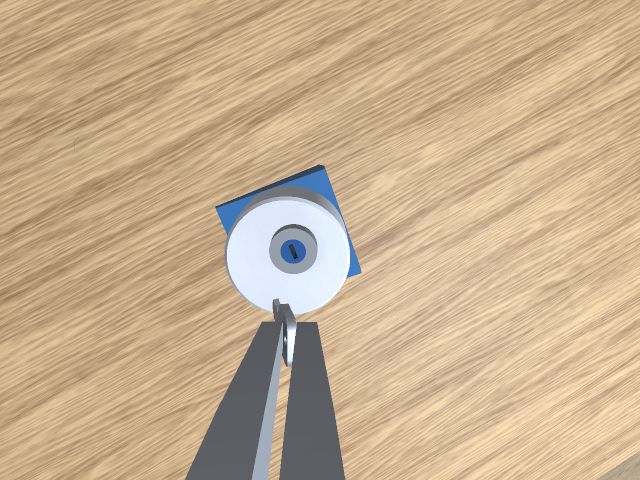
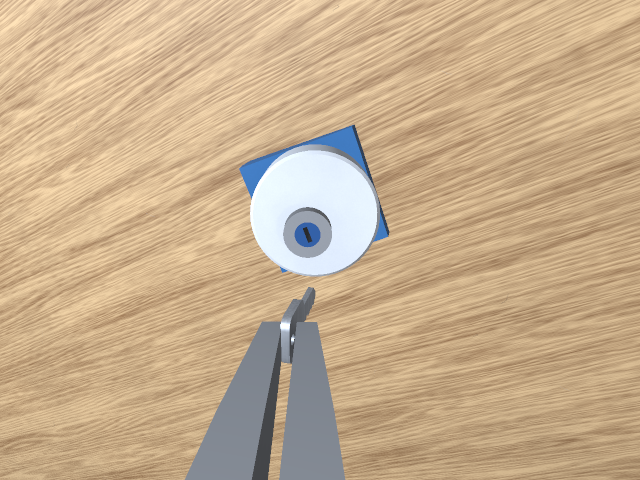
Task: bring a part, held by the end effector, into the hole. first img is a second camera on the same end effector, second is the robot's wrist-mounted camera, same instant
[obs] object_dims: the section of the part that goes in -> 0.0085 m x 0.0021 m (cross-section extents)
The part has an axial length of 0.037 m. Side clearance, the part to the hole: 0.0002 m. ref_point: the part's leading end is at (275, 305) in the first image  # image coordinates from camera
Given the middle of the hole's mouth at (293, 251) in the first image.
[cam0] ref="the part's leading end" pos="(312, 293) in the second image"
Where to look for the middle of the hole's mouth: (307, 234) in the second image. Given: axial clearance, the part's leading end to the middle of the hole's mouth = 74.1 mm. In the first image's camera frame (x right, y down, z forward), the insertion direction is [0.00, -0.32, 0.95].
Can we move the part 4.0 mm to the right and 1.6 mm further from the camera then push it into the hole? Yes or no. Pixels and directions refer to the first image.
No. Tilt the part's rear end 13 degrees to the left and 6 degrees further from the camera, pivoting on its tip. Turn it 21 degrees anticlockwise, as seen from its rear end. Then make that move, and slide it straight in.
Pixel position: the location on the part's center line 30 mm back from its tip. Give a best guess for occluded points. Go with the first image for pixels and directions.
(288, 336)
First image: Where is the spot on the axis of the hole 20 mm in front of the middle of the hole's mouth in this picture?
(291, 264)
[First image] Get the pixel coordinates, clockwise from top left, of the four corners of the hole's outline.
(288, 245), (292, 243), (298, 258), (293, 259)
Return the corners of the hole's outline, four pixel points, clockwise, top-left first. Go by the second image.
(302, 228), (306, 226), (312, 241), (308, 242)
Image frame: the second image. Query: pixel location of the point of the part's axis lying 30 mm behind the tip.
(291, 333)
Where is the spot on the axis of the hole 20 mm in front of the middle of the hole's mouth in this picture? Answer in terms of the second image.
(306, 246)
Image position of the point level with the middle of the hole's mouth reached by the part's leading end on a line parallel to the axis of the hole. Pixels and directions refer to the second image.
(314, 238)
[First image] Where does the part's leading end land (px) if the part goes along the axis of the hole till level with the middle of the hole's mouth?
(286, 247)
